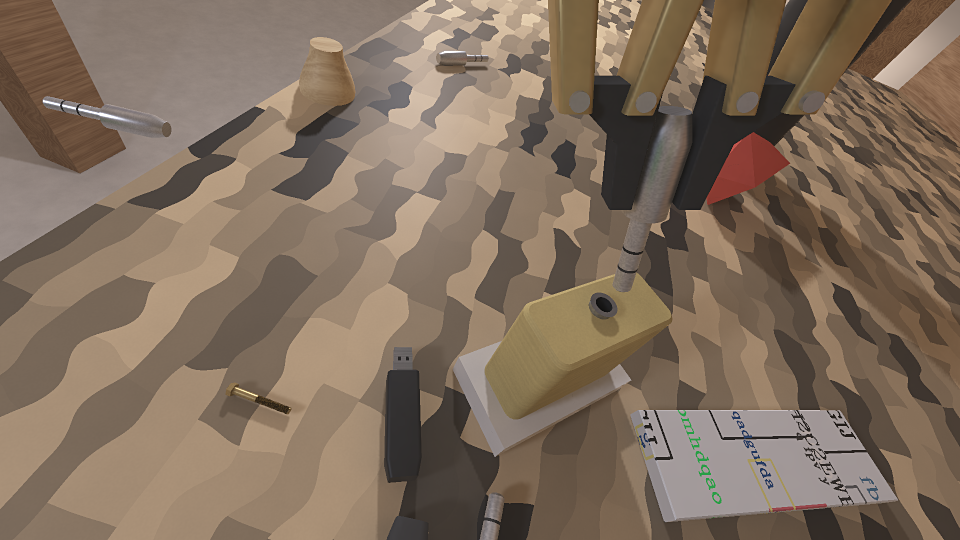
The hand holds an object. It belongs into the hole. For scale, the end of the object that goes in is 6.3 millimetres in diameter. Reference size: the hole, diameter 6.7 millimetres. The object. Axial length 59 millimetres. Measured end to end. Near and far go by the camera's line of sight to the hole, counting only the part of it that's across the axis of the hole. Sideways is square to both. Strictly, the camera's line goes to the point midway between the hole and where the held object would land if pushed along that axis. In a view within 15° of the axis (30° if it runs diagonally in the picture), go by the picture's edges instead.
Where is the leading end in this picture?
(621, 288)
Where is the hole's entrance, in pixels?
(604, 304)
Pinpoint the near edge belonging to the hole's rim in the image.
(599, 309)
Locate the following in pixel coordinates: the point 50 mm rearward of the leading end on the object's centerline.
(663, 146)
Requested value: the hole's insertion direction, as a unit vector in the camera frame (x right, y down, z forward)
[-0.26, 0.61, 0.75]
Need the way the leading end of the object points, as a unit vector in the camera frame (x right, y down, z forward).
[0.00, 0.79, 0.61]
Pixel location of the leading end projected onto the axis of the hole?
(621, 286)
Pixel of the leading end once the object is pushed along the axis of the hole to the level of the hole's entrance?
(604, 306)
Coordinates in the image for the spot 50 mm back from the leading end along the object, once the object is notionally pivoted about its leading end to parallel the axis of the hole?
(728, 174)
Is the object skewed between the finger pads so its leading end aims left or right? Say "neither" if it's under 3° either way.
neither
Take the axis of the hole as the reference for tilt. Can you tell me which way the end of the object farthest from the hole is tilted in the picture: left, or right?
Left
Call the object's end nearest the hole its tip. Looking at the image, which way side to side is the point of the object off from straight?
Right
